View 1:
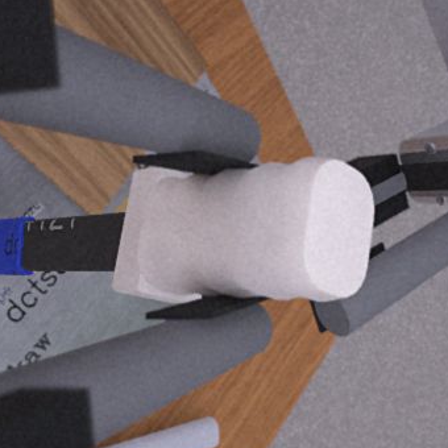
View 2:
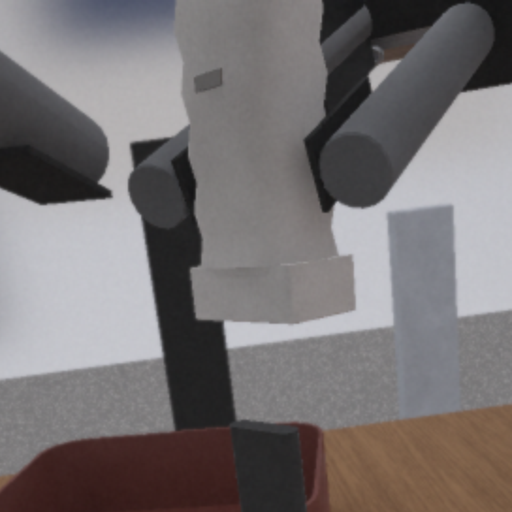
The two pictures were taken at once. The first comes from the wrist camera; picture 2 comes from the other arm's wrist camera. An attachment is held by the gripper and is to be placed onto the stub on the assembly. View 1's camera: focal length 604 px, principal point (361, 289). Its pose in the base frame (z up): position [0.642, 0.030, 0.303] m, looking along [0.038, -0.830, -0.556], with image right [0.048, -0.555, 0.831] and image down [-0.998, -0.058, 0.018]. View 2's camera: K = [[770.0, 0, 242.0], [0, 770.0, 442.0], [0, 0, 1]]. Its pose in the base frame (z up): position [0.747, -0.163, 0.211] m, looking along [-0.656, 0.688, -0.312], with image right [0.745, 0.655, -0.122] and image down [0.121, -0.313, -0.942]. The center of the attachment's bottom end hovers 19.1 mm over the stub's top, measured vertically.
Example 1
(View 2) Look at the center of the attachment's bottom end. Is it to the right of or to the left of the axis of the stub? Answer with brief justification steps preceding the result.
Leading end at (273, 314), stub at (263, 426)
Gap along the axis ≈ 19.1 mm
Pushed straight on, it lands at (284, 415)
Its miss has a component of 22.4 px right
Scale that way ≈ 5.38 px/mm
Offset = 22.4 / 5.38 = 4.2 mm
=> Right
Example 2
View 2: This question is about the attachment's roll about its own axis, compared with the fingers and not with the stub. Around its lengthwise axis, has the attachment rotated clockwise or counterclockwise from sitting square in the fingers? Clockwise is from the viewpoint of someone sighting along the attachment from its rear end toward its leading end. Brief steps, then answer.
Across its leading end, its midline runs from (239, 322) to (304, 308)
Square in the fingers, that would run from (250, 322) to (294, 308)
So it's rolled about 17° clockwise
=> Clockwise
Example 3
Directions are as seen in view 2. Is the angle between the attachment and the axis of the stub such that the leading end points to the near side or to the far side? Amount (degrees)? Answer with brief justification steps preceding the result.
If it were straight, the attachment would be seen about 81° from end-on
It's seen about 83° from end-on
Its rear end leans 83 - 81 = 2° to the far side, so its leading end points to the near side
=> 2° to the near side
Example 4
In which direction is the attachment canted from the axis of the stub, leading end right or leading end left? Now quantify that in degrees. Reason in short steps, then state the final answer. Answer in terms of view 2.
Leading end at (273, 314)
50 mm back along its center line: (246, 9)
If it were straight, that would be at (239, 7)
The difference has a component of 6.8 px right
At about 6.16 px/mm, that's 6.8 / 6.16 = 1.1 mm
Its rear end leans asin(1.1 / 50) = 1° that way, so its leading end points left
=> 1° left
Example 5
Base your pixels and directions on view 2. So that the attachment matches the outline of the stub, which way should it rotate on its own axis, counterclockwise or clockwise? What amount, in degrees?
7° counterclockwise
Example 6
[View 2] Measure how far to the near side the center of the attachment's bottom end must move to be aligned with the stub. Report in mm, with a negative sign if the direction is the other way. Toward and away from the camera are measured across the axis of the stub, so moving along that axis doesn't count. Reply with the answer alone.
+5.7
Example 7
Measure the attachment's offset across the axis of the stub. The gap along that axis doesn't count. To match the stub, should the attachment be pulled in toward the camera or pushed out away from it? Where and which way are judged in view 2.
Pulled in
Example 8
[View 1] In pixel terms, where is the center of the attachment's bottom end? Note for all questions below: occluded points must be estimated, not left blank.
(154, 238)
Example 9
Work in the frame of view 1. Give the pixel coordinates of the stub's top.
(129, 241)
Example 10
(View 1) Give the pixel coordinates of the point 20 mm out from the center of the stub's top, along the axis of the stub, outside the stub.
(182, 239)
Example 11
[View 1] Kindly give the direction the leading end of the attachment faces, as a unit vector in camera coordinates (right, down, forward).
[-0.81, -0.02, 0.59]
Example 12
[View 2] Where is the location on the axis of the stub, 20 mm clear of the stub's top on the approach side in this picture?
(250, 318)
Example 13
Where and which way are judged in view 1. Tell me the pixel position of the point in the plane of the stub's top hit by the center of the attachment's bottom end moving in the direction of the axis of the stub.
(103, 240)
